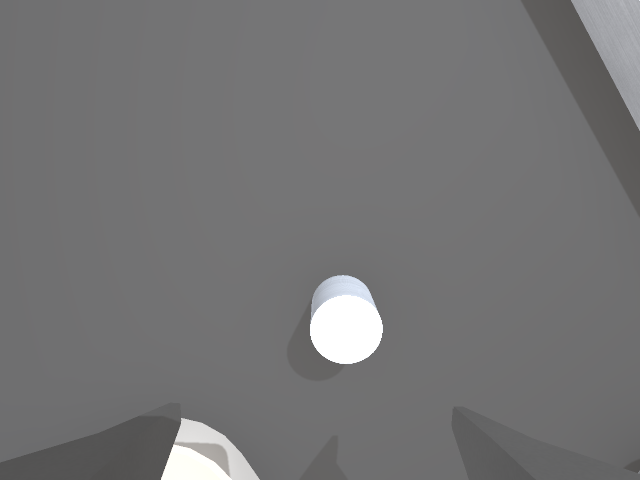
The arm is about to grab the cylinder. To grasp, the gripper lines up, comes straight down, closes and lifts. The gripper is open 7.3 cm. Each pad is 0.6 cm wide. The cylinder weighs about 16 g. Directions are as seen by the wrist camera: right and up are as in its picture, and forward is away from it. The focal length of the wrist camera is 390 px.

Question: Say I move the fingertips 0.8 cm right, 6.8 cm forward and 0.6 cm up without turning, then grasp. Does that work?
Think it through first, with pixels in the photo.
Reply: Open fingertips: (253, 331) and (418, 333)
Their height above the table: 0.9 cm
Way in: clear.
The fingers overlap it by 2.0 cm from their tips.
Width at the pads: 2.7 cm
Once gripped, the pads press on it about 5° from head-on.
Weight: about 16 g
Center of mass: (344, 316), 1.0 cm horizontally from the middle of where it's gripped
The pads can hold that.
Answer: Yes
